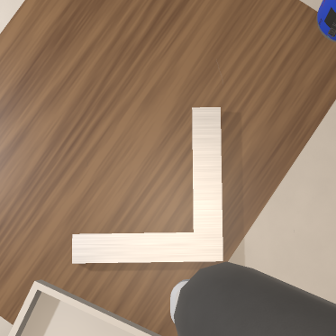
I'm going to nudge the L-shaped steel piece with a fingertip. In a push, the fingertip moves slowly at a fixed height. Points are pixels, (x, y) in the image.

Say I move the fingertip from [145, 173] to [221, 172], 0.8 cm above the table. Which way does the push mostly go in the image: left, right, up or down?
right

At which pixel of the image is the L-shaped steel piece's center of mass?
[175, 211]

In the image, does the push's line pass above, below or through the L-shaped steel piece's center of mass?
Above it

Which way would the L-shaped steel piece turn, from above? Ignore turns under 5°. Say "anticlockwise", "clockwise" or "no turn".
clockwise
